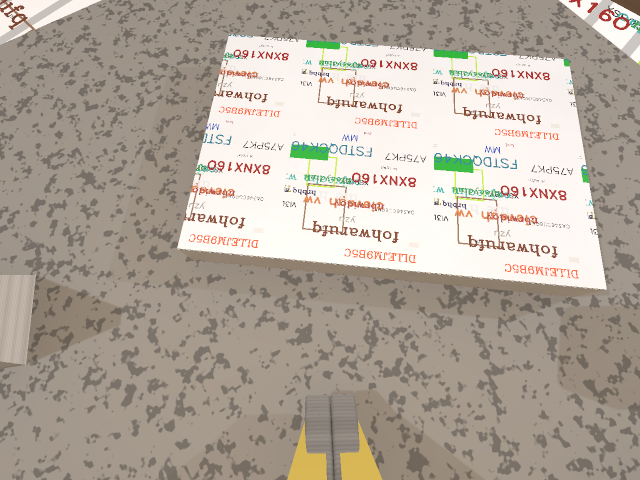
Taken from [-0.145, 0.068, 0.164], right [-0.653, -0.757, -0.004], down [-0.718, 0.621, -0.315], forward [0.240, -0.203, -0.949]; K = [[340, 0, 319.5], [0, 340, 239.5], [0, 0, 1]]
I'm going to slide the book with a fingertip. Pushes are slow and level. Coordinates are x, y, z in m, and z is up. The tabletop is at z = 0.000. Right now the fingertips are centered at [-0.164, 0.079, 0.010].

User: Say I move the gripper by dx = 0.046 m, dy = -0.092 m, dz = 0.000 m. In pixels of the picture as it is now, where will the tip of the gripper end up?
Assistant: [407, 198]

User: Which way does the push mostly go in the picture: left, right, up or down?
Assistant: up

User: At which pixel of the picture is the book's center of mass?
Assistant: [388, 156]

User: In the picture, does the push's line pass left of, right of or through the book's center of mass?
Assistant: Right of it

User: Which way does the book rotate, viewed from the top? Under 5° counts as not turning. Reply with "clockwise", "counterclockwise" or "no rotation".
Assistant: counterclockwise
